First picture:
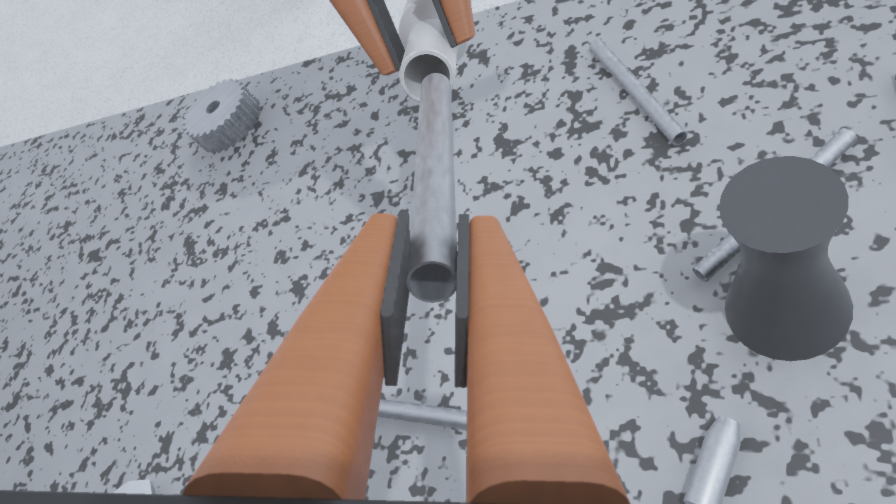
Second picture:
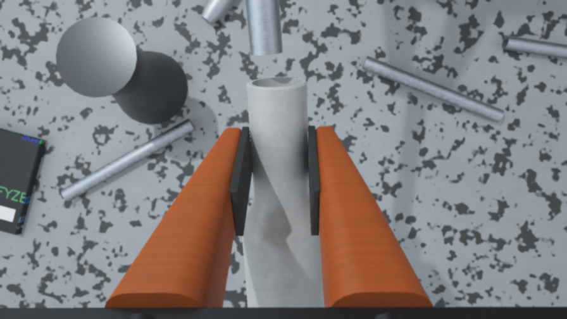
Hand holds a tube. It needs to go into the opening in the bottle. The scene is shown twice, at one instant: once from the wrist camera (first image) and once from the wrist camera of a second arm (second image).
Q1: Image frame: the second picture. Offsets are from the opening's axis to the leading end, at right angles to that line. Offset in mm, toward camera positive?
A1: -1.7 mm

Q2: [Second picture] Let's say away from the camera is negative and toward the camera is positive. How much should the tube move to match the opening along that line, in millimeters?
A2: +1.7 mm

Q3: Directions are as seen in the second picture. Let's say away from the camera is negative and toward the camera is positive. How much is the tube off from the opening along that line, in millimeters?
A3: -1.7 mm

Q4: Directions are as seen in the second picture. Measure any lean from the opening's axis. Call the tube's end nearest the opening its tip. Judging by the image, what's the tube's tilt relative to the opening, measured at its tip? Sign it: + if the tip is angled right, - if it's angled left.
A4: 2°

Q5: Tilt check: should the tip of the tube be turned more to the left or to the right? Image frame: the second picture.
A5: left

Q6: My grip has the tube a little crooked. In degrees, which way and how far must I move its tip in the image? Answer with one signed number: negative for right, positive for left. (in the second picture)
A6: 2°

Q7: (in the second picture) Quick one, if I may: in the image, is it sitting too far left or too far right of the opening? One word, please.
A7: left
